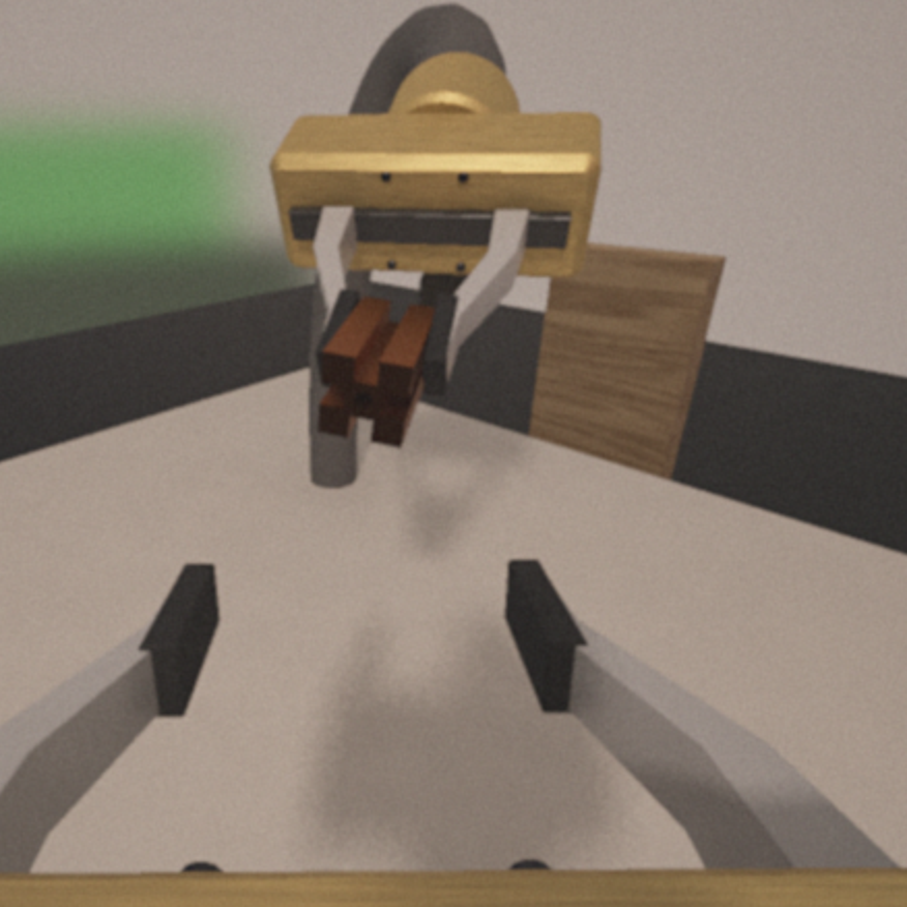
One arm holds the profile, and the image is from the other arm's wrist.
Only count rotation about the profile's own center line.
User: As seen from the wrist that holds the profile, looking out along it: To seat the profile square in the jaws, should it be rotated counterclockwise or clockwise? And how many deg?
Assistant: Clockwise, 6.5°
